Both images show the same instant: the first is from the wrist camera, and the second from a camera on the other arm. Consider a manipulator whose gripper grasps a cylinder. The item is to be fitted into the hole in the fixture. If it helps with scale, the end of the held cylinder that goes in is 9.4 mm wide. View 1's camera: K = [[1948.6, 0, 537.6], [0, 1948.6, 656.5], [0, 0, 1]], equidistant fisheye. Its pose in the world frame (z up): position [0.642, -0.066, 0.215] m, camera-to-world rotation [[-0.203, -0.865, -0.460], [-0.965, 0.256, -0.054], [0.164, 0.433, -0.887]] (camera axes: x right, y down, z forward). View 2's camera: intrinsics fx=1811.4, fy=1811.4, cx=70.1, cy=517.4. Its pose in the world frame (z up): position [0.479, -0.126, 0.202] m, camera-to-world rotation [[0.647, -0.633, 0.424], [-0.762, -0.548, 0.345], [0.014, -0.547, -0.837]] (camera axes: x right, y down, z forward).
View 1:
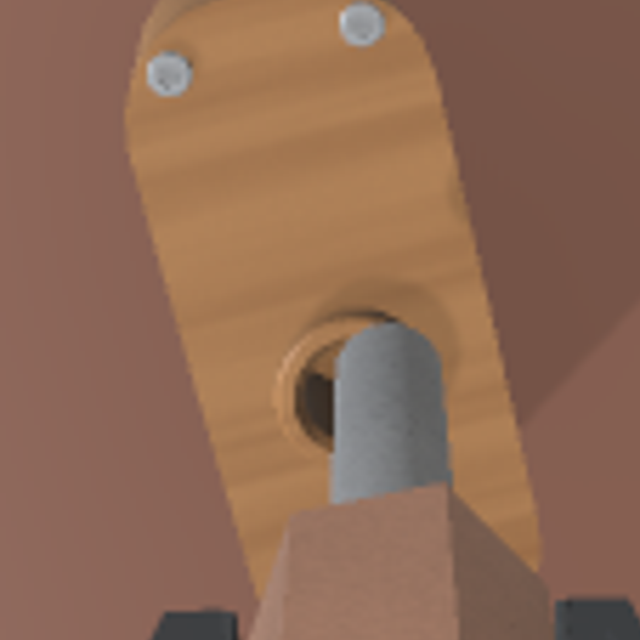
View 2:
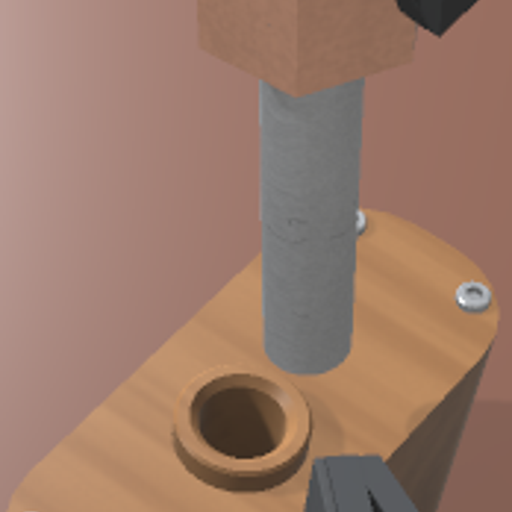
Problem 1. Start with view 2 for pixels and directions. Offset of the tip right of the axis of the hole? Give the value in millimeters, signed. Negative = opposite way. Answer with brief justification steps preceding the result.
Tip at [307, 341], hole at [243, 416]
Gap along the axis ≈ 11.1 mm
Pushed straight in, it lands at [295, 404]
Its miss has a component of 48.4 px right
Scale that way ≈ 9.08 px/mm
Offset = 48.4 / 9.08 = 5.3 mm
Answer: 5.3

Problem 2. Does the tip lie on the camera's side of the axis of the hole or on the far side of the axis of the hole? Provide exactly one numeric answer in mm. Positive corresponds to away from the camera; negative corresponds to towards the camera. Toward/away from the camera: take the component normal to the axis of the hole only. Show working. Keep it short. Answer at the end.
View 2: tip at [307, 341], hole at [243, 416]
View 1: tip at [388, 373], hole at [357, 397]
Let g be the gap along the axis, d the offset away from view 2's camera, and s the offset to the right in view 2
s ≈ 5.3 mm
In view 2 it looks 8.9 mm out along the axis: 0.6 g + 0.8 d - 0.02 s = 8.9
In view 1 it looks -1.3 mm out along the axis: 0.32 g - 0.83 d - 0.46 s = -1.3
Solving: g = 11.1 mm, d = 2.9 mm
Answer: 2.9

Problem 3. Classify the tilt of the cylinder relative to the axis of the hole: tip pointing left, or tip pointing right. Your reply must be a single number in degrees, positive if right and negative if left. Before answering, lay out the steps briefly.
Tip at [307, 341]
30 mm back along its center line: [310, 132]
If it were straight, that would be at [347, 136]
The difference has a component of 37.0 px left
At about 10.92 px/mm, that's 37.0 / 10.92 = 3.4 mm
Its tail end leans asin(3.4 / 30) = 7° that way, so its tip points right
Answer: 7
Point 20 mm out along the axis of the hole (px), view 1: [375, 470]
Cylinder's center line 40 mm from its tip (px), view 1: [395, 588]
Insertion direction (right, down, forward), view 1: [-0.16, -0.43, 0.89]
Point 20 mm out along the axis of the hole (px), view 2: [262, 299]
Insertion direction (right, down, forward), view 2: [-0.01, 0.55, 0.84]
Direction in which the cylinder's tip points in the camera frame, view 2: [0.10, 0.56, 0.82]
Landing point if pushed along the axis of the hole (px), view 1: [377, 337]
